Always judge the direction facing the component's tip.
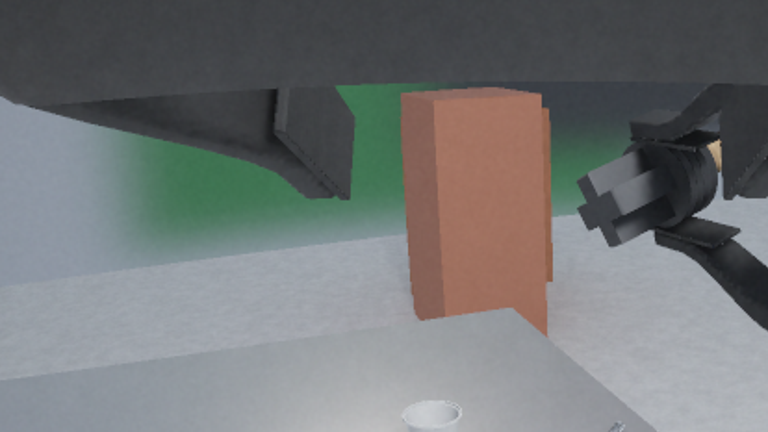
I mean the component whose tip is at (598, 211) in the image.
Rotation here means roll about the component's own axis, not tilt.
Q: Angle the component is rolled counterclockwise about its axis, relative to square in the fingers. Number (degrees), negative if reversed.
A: +25
